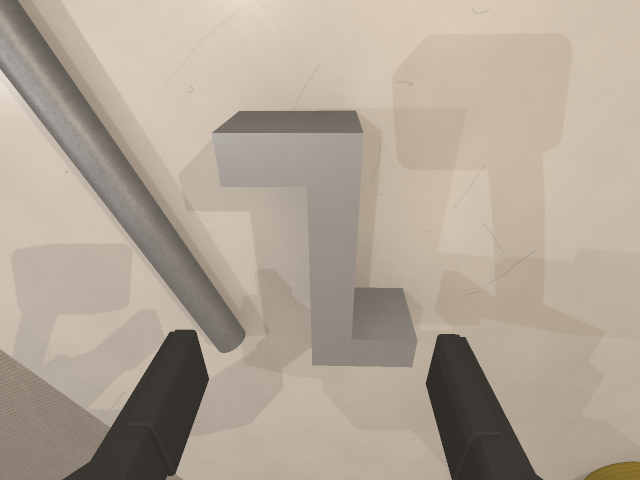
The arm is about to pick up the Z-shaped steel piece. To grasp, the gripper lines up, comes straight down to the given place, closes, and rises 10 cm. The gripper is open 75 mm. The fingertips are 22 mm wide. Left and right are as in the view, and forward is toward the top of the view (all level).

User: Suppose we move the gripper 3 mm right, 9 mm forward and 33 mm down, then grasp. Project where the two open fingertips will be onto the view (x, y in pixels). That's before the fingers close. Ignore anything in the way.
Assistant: (234, 274) and (421, 277)

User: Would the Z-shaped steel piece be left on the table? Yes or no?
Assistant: No

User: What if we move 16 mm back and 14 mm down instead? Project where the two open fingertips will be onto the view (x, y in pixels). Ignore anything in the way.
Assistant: (222, 353) and (414, 357)

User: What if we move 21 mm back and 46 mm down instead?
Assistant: (242, 307) and (398, 310)

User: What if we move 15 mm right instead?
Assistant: (247, 356) and (475, 361)

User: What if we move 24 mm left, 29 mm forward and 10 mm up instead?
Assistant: (82, 310) and (365, 314)

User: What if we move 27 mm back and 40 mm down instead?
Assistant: (240, 325) and (399, 328)

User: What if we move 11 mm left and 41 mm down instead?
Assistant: (207, 279) and (380, 282)
